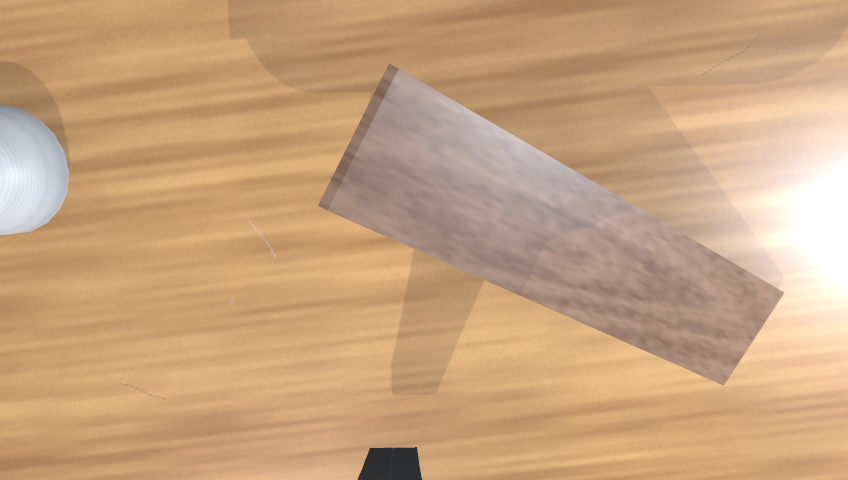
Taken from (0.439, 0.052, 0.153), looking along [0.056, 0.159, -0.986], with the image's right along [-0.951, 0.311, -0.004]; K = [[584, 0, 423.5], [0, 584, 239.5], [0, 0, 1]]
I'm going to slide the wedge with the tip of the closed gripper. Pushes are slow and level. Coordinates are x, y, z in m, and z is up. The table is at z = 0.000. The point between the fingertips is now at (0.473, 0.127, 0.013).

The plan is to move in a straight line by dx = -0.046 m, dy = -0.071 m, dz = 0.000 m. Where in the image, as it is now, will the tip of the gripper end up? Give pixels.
(481, 141)

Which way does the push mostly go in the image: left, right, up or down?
up

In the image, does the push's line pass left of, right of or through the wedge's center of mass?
Left of it

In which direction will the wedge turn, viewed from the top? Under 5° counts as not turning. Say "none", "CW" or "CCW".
CW

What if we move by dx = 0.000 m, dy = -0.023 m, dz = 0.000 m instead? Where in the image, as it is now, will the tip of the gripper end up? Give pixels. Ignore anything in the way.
(365, 379)
